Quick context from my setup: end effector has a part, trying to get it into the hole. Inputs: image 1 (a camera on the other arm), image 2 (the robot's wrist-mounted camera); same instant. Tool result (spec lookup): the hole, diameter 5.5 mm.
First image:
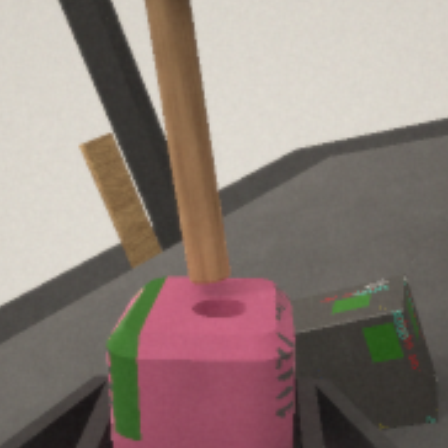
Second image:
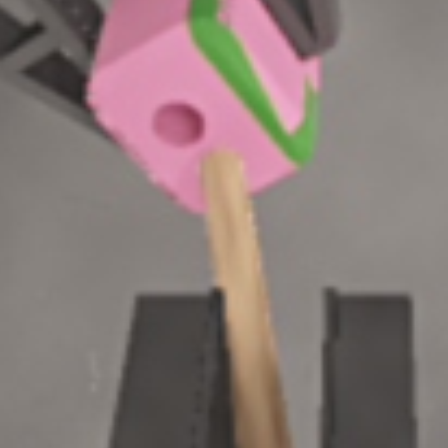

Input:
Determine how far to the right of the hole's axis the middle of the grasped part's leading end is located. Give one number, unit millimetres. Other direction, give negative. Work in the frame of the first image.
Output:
-0.9

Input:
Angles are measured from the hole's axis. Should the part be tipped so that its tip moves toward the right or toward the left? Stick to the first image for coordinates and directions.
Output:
Its tip should move toward the left.

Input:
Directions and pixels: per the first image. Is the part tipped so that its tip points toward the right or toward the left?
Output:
Its tip points toward the right.

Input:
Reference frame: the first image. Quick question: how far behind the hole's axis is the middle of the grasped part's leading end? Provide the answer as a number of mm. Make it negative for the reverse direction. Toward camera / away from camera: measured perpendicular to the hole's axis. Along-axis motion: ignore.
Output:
+5.4

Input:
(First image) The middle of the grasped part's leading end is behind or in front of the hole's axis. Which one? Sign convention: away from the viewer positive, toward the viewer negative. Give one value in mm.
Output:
+5.4

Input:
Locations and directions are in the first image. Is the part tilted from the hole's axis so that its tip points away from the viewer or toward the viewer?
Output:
Toward

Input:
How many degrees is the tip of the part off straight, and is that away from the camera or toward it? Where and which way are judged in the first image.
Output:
5°, toward the camera

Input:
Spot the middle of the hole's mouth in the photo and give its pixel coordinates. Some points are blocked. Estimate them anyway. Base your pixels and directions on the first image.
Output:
(220, 307)

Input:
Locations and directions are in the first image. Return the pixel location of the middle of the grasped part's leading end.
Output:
(210, 279)

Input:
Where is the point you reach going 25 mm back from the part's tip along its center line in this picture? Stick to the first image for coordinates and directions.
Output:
(172, 33)

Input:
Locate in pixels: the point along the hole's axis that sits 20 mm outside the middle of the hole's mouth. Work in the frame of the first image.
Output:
(218, 97)

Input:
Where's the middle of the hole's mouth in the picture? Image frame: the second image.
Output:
(178, 124)

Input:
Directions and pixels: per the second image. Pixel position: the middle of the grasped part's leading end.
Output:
(220, 162)

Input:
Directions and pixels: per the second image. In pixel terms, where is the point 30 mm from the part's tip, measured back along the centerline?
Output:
(251, 362)

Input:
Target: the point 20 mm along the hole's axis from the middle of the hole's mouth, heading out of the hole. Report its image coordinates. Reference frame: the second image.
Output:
(157, 251)

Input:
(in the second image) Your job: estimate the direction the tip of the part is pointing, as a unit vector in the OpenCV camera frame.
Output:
[-0.16, -0.64, 0.75]

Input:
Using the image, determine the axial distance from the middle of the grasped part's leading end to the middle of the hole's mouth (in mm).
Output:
1.2 mm

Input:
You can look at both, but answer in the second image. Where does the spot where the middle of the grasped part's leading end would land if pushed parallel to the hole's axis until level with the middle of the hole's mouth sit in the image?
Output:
(221, 155)

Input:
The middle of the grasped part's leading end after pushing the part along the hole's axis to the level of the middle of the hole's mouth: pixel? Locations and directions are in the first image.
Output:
(210, 290)

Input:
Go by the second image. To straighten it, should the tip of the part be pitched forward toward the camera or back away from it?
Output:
The tip should be pitched forward toward the camera.

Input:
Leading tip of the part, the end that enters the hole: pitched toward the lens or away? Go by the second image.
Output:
Away
